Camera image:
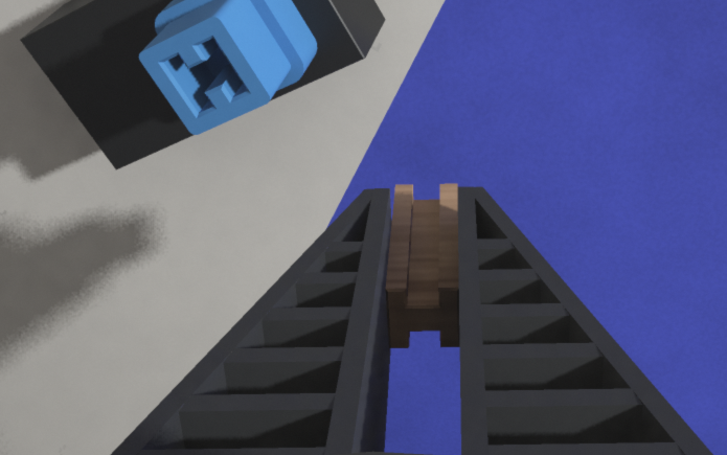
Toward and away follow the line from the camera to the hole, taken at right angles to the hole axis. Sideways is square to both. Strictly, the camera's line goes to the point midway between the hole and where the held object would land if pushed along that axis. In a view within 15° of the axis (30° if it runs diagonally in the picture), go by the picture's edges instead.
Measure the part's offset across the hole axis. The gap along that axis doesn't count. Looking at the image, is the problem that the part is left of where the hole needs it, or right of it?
It's right of it.
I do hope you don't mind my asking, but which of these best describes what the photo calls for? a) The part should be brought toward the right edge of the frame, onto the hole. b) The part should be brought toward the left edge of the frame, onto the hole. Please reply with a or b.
b
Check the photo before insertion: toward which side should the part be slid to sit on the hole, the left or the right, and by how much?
The left, 36.9 mm
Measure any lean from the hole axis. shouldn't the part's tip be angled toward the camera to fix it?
yes
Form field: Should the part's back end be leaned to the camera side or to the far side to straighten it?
The back end should be leaned 7° to the far side.
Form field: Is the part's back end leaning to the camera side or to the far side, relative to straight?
The back end leans 7° to the camera side.
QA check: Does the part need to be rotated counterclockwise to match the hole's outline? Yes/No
Yes
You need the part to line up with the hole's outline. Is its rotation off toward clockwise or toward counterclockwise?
It's off toward clockwise.
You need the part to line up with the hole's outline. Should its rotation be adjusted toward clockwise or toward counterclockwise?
It should be adjusted toward counterclockwise.
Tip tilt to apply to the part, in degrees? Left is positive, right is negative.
-6°
